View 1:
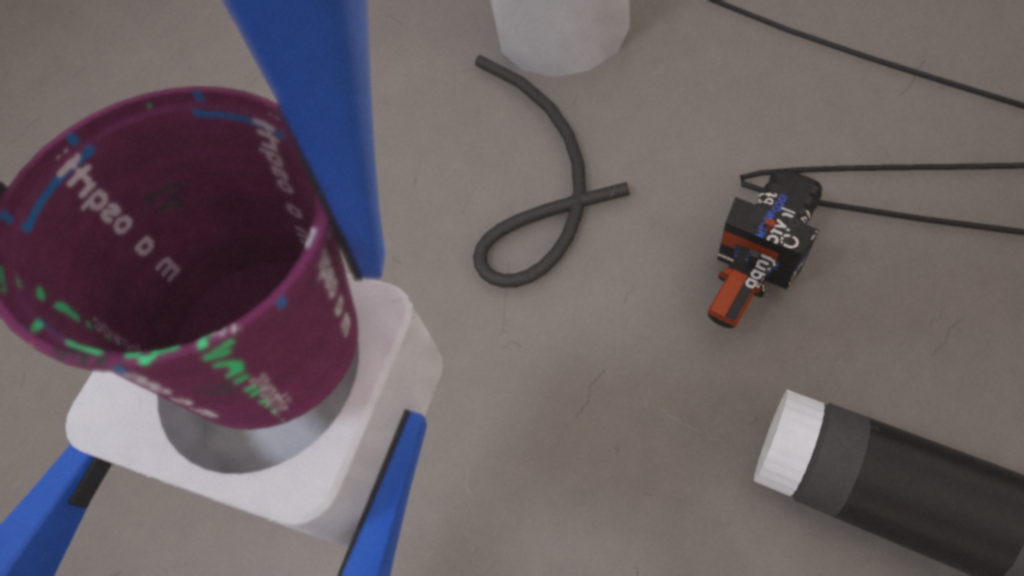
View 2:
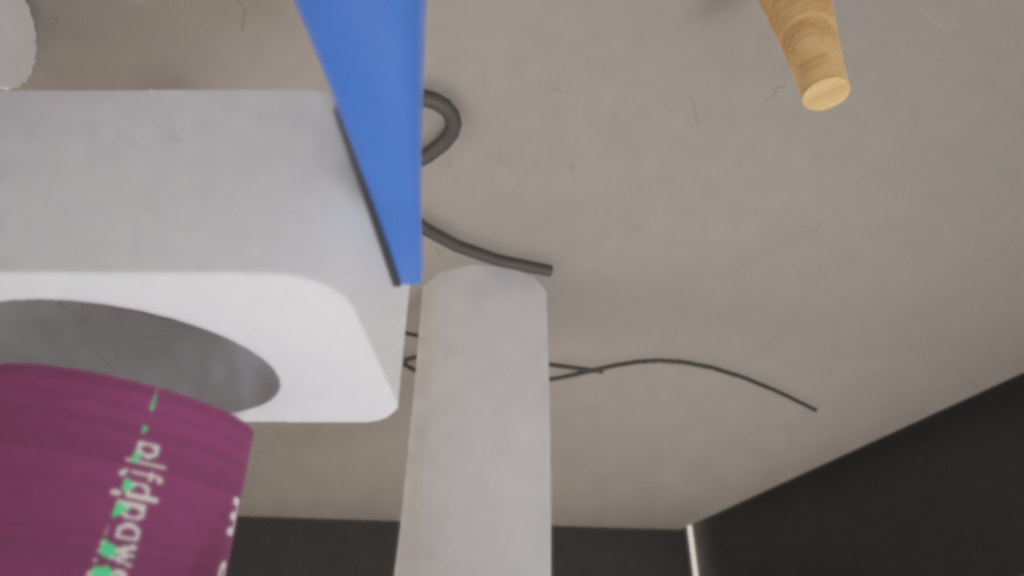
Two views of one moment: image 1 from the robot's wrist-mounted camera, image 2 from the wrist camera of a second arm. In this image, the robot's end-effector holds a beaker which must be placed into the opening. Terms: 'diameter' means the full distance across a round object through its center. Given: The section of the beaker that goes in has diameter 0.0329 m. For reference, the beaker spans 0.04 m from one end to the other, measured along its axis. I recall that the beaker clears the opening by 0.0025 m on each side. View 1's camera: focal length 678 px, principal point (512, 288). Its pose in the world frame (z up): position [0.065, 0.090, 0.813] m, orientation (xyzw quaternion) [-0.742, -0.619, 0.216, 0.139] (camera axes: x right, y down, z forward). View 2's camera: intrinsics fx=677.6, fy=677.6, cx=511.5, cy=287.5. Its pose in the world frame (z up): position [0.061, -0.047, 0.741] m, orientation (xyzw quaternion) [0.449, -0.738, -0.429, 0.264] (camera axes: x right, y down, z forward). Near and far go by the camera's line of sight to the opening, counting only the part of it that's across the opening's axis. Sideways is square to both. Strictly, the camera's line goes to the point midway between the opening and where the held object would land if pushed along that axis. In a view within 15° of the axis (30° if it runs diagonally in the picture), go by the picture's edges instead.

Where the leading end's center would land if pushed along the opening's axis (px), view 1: (275, 348)
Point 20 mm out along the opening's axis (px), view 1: (198, 321)
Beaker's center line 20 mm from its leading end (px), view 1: (222, 285)
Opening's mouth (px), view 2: (129, 367)
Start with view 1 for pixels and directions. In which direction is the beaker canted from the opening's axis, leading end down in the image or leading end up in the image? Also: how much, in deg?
5° down
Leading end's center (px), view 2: (127, 408)
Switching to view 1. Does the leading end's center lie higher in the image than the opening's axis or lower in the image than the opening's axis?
Higher
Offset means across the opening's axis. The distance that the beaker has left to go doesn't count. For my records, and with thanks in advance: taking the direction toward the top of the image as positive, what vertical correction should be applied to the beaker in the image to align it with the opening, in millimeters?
-4.7 mm
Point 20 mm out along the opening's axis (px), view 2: (80, 527)
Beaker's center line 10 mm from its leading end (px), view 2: (97, 484)
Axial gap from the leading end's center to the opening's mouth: 4.0 mm
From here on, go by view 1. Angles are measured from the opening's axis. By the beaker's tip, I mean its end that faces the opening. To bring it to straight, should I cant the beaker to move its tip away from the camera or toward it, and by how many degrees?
Tip toward the camera, 5°
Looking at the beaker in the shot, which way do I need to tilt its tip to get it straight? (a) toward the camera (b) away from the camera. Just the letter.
a
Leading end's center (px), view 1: (266, 339)
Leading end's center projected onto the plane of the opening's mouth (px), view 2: (135, 380)
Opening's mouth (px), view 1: (257, 368)
